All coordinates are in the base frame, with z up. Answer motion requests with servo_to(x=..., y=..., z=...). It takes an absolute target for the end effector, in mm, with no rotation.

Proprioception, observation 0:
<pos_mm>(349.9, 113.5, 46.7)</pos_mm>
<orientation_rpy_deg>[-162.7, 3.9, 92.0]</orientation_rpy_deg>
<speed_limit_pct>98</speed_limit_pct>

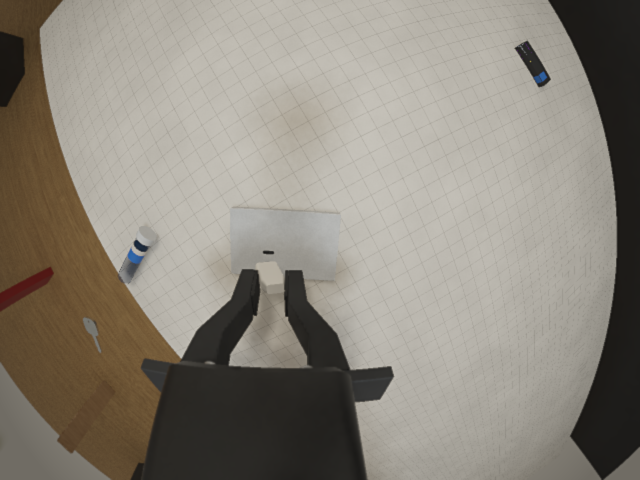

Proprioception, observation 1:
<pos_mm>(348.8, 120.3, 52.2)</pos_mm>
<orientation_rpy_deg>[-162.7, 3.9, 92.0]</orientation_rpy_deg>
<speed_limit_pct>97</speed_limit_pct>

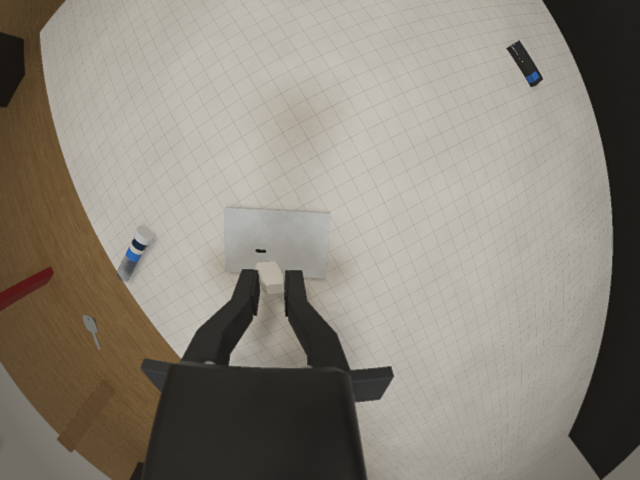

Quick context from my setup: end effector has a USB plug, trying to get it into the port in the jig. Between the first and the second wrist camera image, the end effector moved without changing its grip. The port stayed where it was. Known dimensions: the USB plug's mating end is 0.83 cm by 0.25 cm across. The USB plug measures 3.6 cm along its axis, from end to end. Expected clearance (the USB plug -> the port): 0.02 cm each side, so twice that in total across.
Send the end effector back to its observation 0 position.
servo_to(x=349.9, y=113.5, z=46.7)
